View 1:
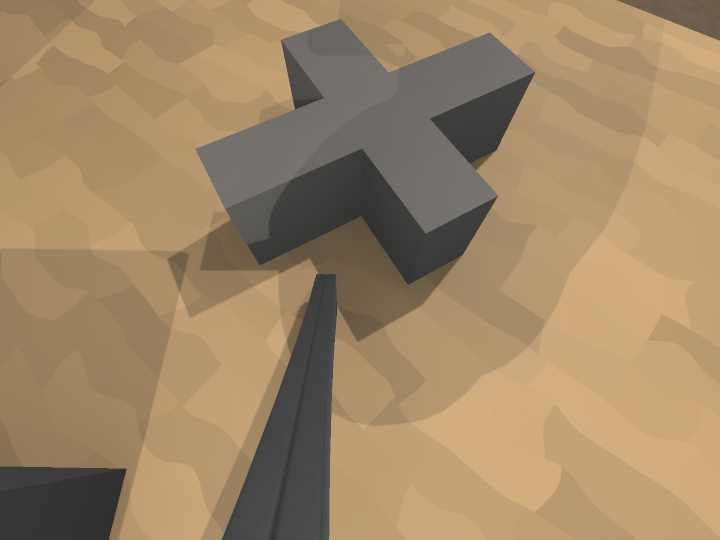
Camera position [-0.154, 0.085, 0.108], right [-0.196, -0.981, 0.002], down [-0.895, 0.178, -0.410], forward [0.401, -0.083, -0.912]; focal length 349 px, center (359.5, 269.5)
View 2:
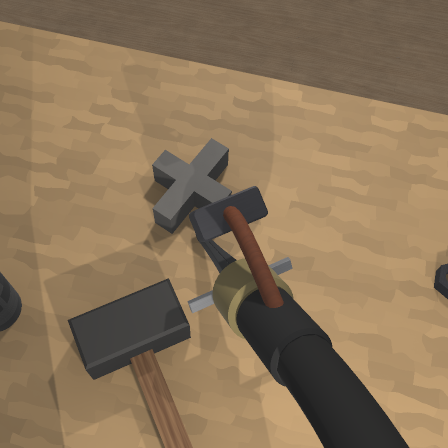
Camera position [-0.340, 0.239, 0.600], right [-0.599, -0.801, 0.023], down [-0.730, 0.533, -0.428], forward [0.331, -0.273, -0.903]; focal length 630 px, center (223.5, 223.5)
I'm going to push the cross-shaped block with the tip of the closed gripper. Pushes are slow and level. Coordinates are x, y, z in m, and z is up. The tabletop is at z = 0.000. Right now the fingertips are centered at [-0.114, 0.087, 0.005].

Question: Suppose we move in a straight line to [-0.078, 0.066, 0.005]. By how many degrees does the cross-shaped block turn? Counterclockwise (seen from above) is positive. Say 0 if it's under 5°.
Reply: 0
